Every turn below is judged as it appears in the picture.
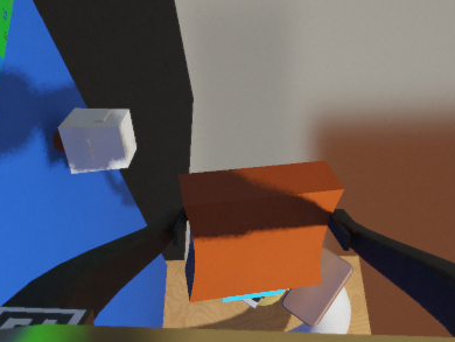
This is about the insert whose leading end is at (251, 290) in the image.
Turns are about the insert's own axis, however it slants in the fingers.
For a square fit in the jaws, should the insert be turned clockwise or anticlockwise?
Clockwise
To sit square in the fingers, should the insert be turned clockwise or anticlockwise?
Clockwise
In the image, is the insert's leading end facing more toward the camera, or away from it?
Away
